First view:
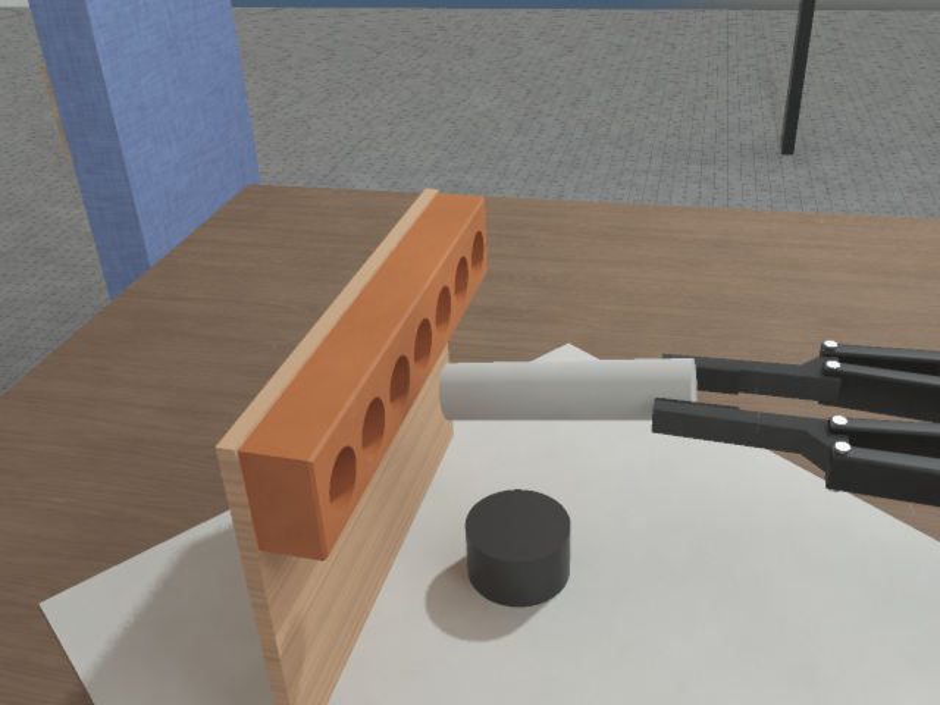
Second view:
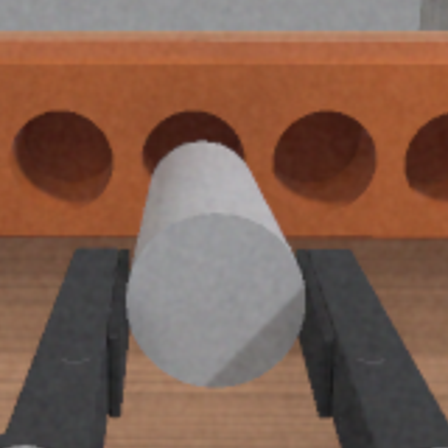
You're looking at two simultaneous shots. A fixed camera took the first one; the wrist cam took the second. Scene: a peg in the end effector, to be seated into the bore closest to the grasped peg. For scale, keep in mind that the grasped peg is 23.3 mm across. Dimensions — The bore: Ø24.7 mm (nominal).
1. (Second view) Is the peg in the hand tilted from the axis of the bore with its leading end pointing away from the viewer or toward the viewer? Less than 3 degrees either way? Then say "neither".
away

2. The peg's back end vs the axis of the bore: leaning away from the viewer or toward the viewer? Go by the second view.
toward

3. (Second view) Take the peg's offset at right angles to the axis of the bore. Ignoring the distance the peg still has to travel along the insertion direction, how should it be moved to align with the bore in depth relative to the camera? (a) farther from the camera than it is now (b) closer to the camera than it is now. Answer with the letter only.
b

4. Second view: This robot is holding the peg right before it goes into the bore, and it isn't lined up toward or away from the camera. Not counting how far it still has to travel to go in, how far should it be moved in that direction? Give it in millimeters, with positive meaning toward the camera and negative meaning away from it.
+2 mm
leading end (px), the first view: (449, 391)
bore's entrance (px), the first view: (400, 384)
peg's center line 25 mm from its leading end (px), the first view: (507, 391)
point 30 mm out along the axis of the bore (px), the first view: (470, 392)
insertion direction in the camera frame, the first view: [-0.96, -0.10, 0.25]
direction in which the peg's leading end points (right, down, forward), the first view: [-0.95, 0.03, 0.32]
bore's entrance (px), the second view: (192, 161)
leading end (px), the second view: (202, 194)
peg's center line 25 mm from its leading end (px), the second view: (204, 212)
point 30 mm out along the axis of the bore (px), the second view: (194, 198)
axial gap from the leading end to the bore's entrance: 20 mm
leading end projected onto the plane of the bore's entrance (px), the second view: (200, 169)
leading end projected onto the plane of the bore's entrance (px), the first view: (402, 386)
